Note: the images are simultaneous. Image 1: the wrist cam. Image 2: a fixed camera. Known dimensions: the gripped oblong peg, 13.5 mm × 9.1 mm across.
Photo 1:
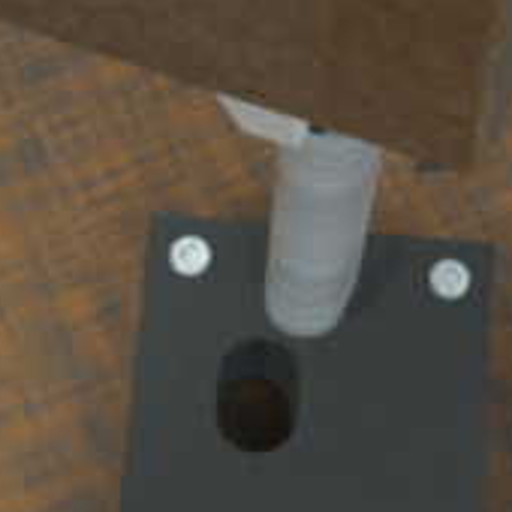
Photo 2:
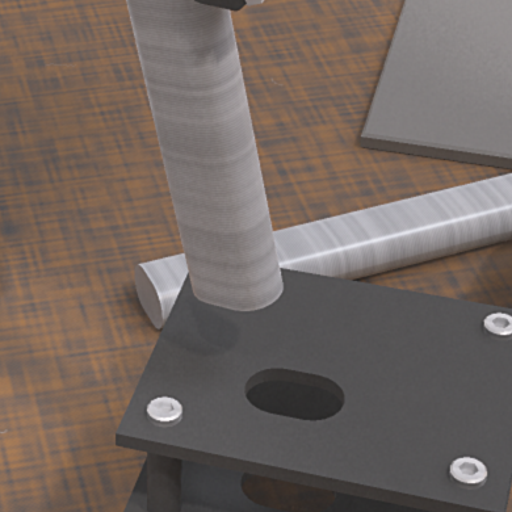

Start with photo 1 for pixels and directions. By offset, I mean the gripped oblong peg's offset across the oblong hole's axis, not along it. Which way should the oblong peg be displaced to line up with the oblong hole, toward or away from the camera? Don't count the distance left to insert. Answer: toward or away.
toward

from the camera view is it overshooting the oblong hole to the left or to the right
to the right

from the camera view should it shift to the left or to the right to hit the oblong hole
to the left

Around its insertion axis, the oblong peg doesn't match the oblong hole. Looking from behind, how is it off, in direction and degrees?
Clockwise by 18°

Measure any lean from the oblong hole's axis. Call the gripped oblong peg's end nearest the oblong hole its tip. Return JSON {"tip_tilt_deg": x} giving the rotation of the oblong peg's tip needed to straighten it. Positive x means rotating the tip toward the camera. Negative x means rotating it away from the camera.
{"tip_tilt_deg": -11}

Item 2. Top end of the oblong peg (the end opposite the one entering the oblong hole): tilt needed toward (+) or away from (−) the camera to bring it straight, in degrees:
11°
